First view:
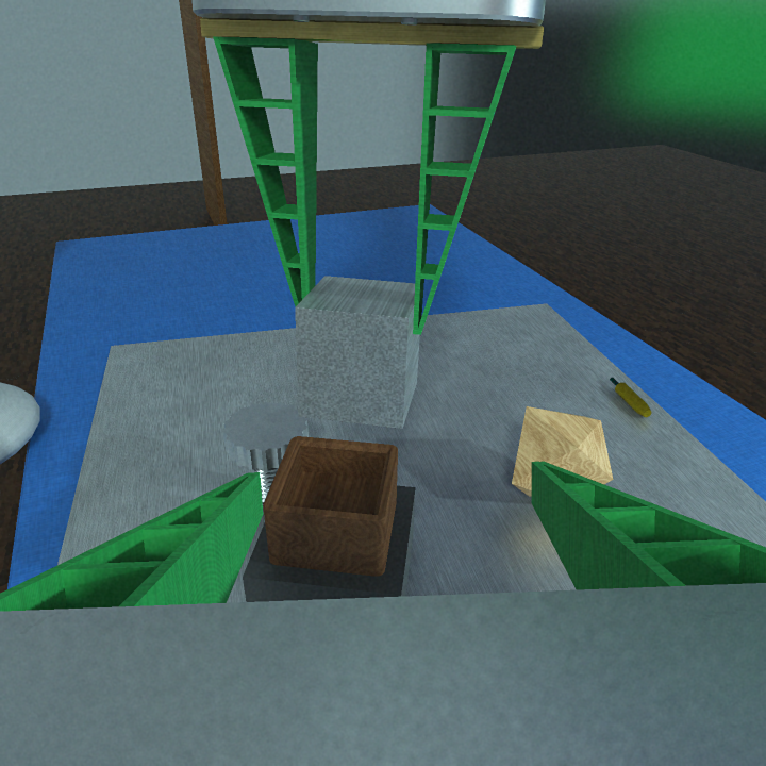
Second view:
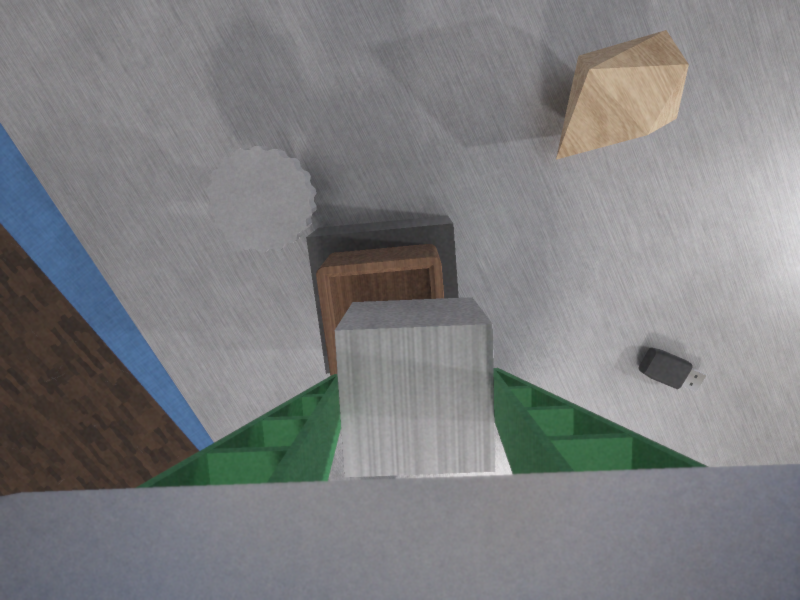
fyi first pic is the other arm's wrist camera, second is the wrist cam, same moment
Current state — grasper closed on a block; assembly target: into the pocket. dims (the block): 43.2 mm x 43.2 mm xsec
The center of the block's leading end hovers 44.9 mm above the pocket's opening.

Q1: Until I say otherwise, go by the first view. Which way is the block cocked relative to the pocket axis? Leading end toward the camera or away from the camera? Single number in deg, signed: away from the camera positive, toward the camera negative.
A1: -6

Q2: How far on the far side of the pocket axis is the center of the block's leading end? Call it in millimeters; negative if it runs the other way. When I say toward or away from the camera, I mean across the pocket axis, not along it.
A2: -3.5

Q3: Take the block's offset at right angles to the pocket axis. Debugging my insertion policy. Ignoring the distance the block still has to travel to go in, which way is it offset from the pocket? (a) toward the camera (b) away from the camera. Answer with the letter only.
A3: a

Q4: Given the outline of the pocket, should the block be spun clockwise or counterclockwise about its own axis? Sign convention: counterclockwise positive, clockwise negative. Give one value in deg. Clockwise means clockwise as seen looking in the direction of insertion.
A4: 3

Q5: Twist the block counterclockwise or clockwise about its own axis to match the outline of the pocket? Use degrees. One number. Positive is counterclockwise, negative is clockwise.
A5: 3
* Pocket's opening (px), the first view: [334, 474]
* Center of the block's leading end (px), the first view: [361, 398]
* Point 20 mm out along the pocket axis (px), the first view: [333, 440]
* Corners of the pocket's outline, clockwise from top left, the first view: [299, 442], [386, 450], [374, 511], [276, 501]
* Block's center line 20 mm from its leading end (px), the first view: [361, 356]
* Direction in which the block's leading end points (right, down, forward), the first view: [-0.03, 0.90, 0.44]
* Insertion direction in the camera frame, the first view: [-0.01, 0.85, 0.52]
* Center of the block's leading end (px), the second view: [414, 357]
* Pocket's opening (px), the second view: [384, 321]
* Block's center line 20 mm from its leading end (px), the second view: [415, 373]
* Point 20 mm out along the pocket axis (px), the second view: [382, 336]
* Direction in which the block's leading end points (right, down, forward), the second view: [0.01, -0.16, 0.99]
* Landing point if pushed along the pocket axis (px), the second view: [413, 321]
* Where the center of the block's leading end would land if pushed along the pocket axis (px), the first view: [361, 478]

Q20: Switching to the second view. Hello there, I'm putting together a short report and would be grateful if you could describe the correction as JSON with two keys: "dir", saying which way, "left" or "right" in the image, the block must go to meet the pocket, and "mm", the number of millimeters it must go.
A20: {"dir": "left", "mm": 13.1}

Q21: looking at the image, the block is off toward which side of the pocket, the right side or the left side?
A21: the right side
